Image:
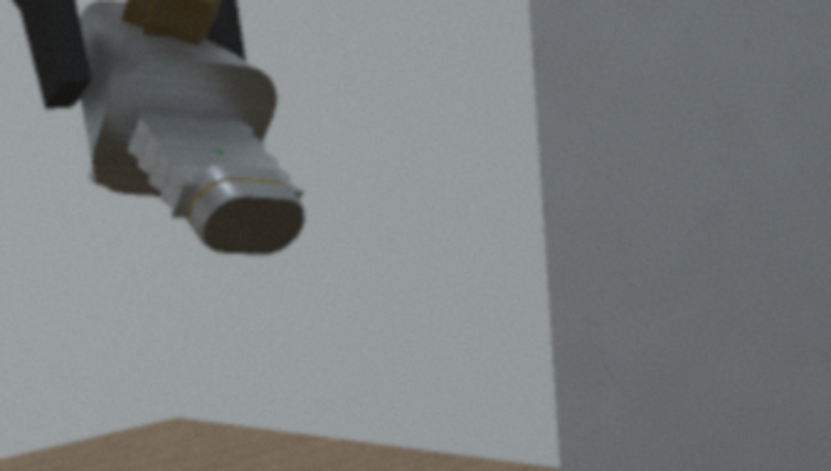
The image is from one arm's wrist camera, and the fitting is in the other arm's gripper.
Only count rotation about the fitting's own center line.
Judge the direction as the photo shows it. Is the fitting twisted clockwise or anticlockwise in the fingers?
Clockwise
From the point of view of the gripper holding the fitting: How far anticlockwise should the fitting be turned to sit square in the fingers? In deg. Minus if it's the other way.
-9
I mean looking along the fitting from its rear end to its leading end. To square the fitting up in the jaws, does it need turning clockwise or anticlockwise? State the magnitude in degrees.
Clockwise, 9°
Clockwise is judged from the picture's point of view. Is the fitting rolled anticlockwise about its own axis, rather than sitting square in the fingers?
No
